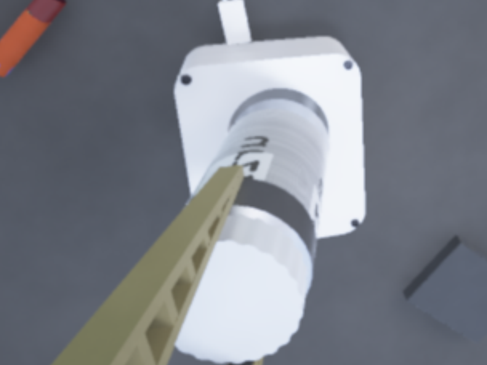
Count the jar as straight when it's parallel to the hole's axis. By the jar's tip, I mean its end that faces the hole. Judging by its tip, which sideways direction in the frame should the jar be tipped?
Left
